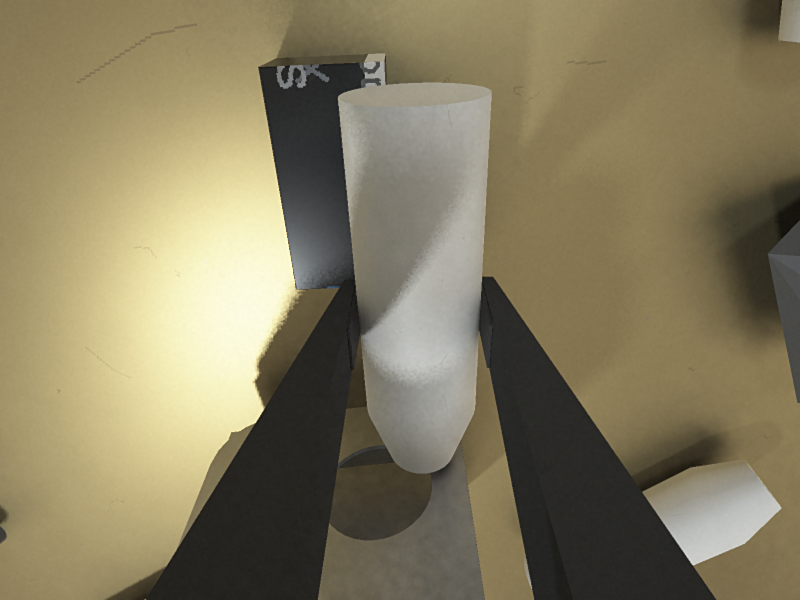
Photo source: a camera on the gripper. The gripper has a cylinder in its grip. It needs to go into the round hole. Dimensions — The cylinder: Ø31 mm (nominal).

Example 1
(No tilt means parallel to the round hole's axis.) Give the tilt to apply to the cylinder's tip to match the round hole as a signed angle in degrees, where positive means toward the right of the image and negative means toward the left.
+6°
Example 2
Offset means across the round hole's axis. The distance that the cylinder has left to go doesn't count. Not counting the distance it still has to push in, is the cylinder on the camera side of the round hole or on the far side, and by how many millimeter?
On the far side, 8.9 mm.
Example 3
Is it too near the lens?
No
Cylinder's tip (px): (421, 447)
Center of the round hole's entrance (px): (376, 488)
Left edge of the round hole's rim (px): (321, 501)
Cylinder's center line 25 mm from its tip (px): (420, 384)
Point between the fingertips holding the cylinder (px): (418, 295)
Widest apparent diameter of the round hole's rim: 113 px
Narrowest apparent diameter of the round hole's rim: 91 px
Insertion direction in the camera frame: [0.14, 0.85, 0.51]
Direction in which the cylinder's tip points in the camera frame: [0.04, 0.86, 0.51]
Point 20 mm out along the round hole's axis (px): (364, 440)
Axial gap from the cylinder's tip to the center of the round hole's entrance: 2.3 mm
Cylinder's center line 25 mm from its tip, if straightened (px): (411, 386)
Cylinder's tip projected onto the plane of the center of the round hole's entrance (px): (422, 452)
